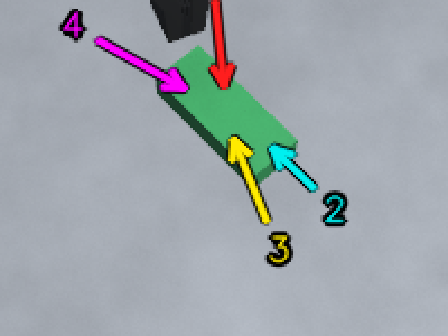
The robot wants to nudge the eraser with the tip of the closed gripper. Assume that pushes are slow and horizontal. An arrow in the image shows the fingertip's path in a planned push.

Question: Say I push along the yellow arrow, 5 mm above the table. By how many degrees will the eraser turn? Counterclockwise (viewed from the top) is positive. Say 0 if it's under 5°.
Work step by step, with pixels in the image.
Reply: The push goes from (266, 220) to (234, 139).
In the image, it goes mostly up.
The center of mass is at (225, 116).
The push's line passes through the center of mass.
Pushing up, through the center of mass, slides it with almost no turn.
Answer: 0
